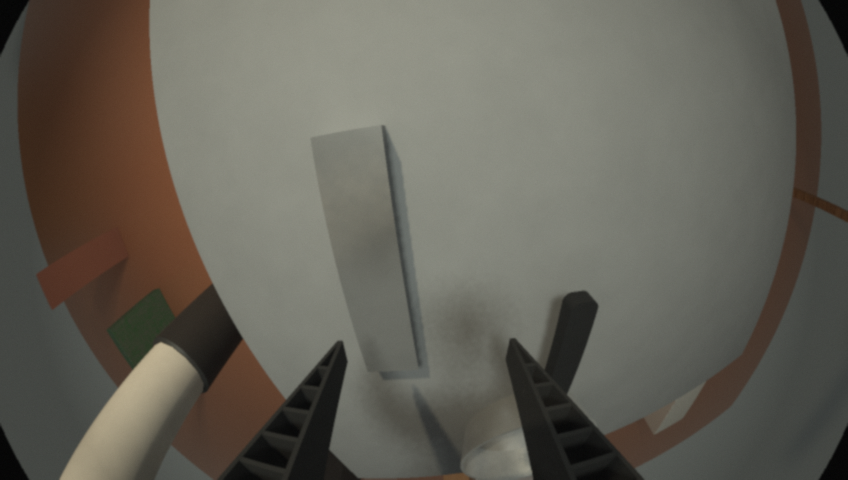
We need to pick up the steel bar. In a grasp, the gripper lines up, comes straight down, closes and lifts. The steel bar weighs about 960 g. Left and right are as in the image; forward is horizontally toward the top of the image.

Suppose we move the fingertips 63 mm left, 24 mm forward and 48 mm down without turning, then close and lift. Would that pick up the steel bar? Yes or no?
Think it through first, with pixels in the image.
Open fingertips: [272, 270] and [397, 271]
Their height above the table: 14 mm
Way in: a finger hits the steel bar at [402, 284].
Answer: No

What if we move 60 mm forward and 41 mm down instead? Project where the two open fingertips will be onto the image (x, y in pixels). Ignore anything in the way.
[349, 223] and [503, 220]

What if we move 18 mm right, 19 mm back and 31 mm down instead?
[385, 341] and [517, 336]

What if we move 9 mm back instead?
[347, 362] and [504, 360]

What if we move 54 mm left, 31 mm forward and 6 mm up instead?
[240, 305] and [405, 312]

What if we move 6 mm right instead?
[356, 352] and [518, 348]

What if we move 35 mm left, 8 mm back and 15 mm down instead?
[300, 340] and [442, 344]

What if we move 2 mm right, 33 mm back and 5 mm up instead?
[356, 394] and [503, 392]

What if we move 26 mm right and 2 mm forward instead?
[392, 351] and [551, 343]
